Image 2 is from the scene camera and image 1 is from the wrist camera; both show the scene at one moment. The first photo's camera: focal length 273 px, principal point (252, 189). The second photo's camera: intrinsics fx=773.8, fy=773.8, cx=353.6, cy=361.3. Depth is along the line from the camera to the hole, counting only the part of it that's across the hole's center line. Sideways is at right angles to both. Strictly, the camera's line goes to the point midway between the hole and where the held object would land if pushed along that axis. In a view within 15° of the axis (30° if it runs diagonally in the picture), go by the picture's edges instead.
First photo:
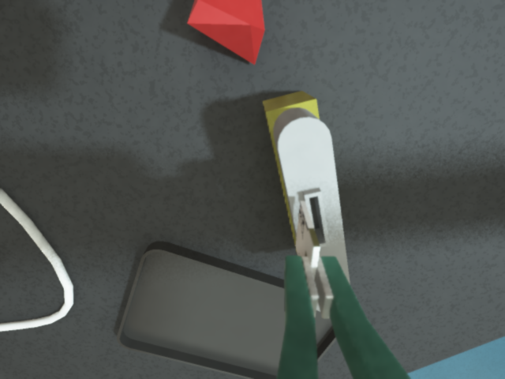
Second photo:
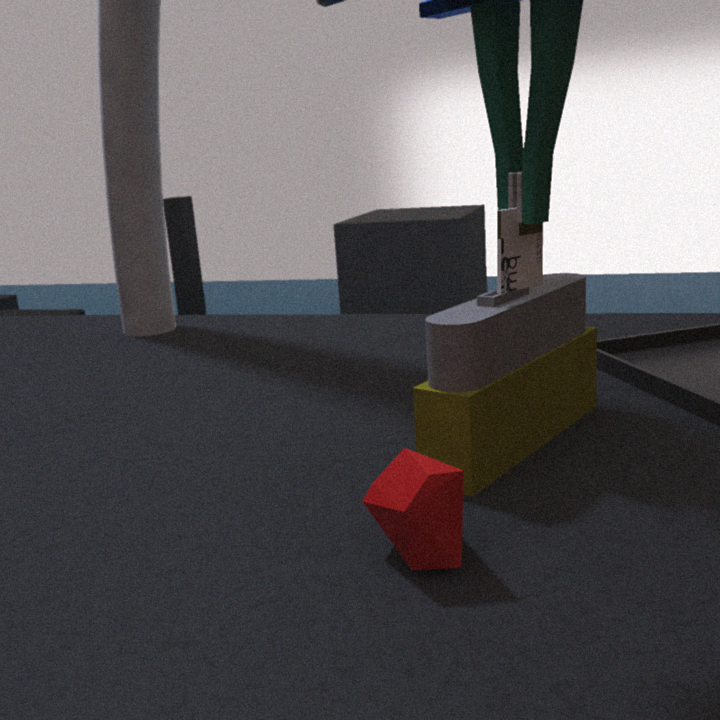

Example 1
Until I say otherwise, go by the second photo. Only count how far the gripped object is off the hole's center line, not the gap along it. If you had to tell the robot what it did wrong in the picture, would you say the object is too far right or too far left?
I'd say it's too far right.
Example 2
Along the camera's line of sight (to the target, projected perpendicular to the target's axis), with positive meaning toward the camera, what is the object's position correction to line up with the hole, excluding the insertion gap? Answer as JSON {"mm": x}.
{"mm": -5.0}
